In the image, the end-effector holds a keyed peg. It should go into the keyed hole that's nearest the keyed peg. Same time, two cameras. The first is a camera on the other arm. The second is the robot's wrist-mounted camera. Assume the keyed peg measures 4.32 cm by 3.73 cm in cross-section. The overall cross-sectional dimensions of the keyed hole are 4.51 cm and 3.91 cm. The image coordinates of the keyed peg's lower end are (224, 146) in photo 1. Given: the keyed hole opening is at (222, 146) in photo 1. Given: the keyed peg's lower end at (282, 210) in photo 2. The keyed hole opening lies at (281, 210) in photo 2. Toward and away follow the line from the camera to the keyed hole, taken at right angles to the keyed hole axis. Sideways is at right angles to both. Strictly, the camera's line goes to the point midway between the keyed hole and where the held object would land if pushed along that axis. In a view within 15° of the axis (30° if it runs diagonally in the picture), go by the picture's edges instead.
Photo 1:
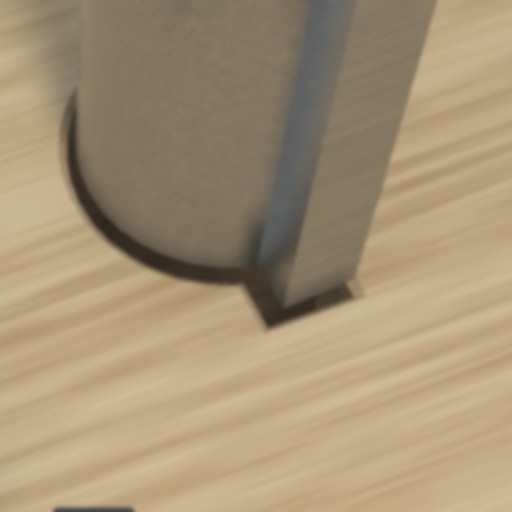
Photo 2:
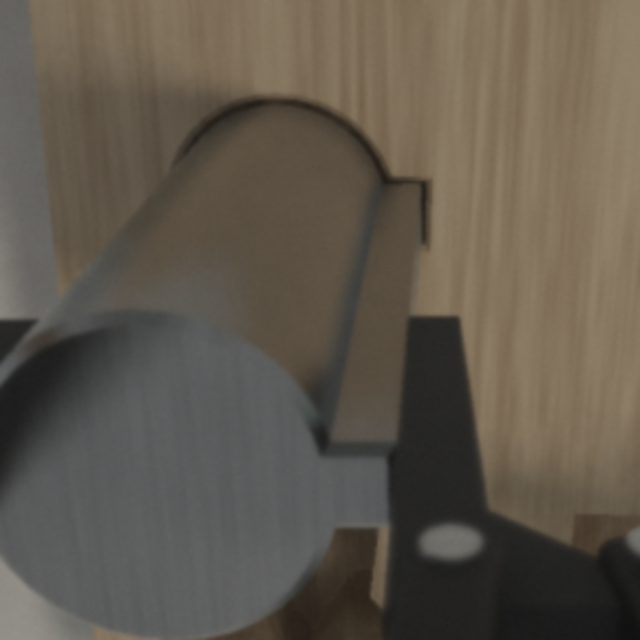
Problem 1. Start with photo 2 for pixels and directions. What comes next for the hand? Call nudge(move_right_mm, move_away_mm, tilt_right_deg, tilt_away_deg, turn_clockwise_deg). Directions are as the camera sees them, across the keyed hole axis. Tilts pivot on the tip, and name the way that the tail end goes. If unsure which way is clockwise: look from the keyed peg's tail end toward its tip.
nudge(-0.1, 0.2, 0, 0, 2)
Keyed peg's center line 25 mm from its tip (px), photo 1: (246, 9)
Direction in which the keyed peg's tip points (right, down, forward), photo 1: [0.02, 0.39, 0.92]
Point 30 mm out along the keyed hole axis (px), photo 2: (256, 263)
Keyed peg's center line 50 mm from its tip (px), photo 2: (235, 308)
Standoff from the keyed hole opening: 0.1 mm
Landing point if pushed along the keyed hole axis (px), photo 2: (282, 210)
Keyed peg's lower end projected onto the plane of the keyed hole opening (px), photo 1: (224, 147)
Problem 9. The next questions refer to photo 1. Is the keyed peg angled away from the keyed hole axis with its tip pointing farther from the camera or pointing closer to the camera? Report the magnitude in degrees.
0 deg
